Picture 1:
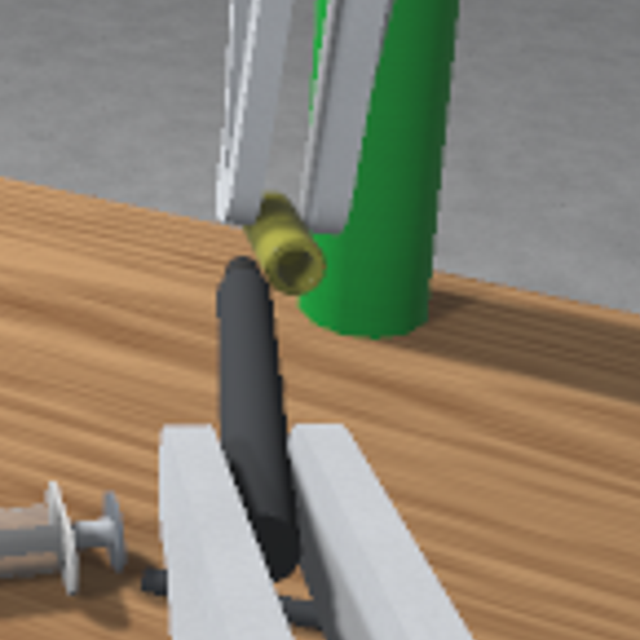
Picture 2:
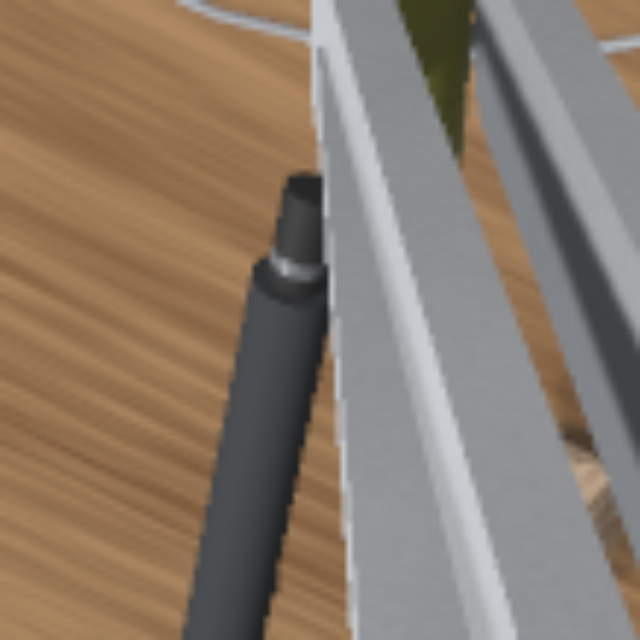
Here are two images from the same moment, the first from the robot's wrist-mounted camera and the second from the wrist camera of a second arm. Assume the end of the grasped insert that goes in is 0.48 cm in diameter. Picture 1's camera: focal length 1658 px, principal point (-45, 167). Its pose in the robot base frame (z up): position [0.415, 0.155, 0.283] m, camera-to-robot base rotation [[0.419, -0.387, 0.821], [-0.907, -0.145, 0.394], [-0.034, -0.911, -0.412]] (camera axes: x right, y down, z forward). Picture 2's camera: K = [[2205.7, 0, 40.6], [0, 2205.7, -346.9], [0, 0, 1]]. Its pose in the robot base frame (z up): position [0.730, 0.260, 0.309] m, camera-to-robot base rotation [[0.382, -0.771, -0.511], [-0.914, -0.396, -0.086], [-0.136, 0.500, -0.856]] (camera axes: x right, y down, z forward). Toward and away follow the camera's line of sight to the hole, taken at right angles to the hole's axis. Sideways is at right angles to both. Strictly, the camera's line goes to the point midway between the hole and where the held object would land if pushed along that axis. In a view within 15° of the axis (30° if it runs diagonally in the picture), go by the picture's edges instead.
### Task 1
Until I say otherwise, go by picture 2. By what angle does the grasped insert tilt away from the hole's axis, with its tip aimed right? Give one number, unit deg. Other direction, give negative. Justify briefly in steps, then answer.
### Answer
Tip at (313, 188)
30 mm back along its center line: (255, 477)
If it were straight, that would be at (297, 481)
The difference has a component of 43.0 px left
At about 11.69 px/mm, that's 43.0 / 11.69 = 3.7 mm
Its tail end leans asin(3.7 / 30) = 7° that way, so its tip points right
Final answer: 7
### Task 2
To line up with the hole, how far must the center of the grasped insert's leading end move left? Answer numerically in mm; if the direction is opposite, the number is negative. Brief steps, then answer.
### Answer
Tip at (313, 188), hole at (406, 187)
Gap along the axis ≈ 0.9 mm
Pushed straight in, it lands at (313, 179)
Its miss has a component of 93.0 px left
Scale that way ≈ 12.51 px/mm
Offset = 93.0 / 12.51 = 7.4 mm
Final answer: -7.4
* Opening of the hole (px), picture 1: (295, 268)
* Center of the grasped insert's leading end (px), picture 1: (242, 272)
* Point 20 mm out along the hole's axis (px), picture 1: (323, 319)
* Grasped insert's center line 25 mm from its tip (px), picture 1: (247, 337)
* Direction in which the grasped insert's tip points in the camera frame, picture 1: [0.14, -0.26, 0.95]
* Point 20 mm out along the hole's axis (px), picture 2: (392, 388)
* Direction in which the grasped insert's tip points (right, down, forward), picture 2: [0.12, -0.92, -0.37]
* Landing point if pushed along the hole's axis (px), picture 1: (241, 269)
